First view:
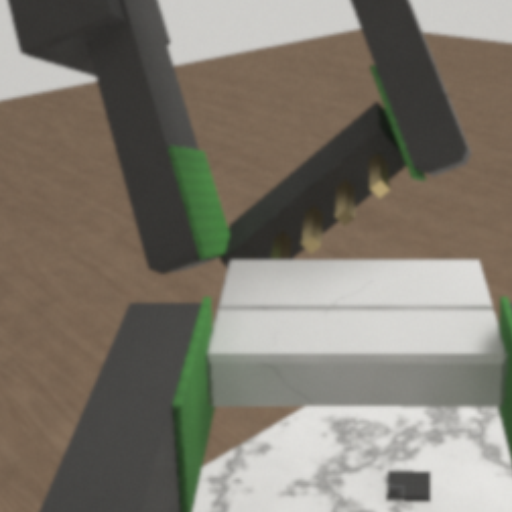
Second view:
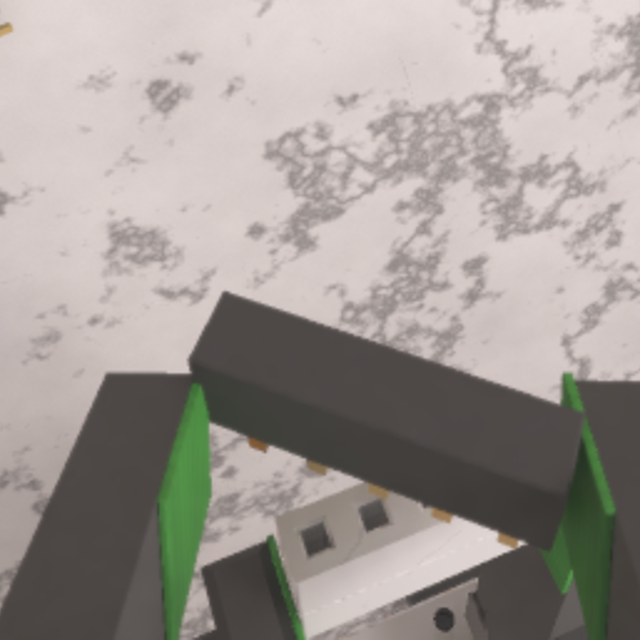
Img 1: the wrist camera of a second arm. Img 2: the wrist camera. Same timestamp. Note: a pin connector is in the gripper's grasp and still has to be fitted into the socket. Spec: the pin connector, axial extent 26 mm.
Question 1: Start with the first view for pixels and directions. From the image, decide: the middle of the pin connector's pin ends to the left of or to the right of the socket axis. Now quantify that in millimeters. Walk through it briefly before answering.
Leading end at (311, 245), socket at (354, 282)
Gap along the axis ≈ 10.2 mm
Pushed straight in, it lands at (308, 278)
Its miss has a component of 45.4 px left
Scale that way ≈ 6.15 px/mm
Offset = 45.4 / 6.15 = 7.4 mm
Answer: 7.4 mm left

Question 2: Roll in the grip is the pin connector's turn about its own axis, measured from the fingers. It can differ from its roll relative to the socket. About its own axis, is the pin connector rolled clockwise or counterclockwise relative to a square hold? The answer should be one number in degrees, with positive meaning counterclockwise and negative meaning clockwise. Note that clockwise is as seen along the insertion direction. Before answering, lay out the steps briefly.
Across its leading end, its midline runs from (306, 240) to (316, 249)
Square in the fingers, that would run from (308, 239) to (314, 251)
So it's rolled about 19° clockwise
Answer: -19

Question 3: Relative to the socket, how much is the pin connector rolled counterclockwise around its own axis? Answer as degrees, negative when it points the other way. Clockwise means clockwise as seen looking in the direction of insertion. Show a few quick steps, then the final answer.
Across its leading end, its midline runs from (306, 240) to (316, 249)
Matched to the socket, that would run from (311, 239) to (311, 251)
So it's rolled about 42° clockwise
Answer: -42

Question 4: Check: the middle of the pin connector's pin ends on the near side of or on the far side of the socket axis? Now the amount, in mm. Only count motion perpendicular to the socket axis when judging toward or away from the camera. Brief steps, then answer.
The first view: leading end at (311, 245), socket at (354, 282)
The second view: leading end at (380, 486), socket at (429, 490)
Let g be the gap along the axis, d the offset away from the first view's camera, and s the offset to the right in the first view
s ≈ -7.4 mm
In the first view it looks 6.3 mm out along the axis: 0.54 g - 0.84 d - 0.04 s = 6.3
In the second view it looks -0.4 mm out along the axis: 0.36 g + 0.79 d + 0.5 s = -0.4
Solving: g = 10.3 mm, d = -0.5 mm
Answer: 0.5 mm to the near side
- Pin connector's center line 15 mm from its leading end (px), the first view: (314, 204)
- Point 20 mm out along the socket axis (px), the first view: (353, 221)
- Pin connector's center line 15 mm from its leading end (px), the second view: (381, 432)
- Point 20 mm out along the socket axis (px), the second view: (435, 422)
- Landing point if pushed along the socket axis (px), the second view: (380, 518)

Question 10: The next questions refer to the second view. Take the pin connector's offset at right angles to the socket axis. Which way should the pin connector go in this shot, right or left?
It should go right.

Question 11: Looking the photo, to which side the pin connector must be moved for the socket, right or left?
Right
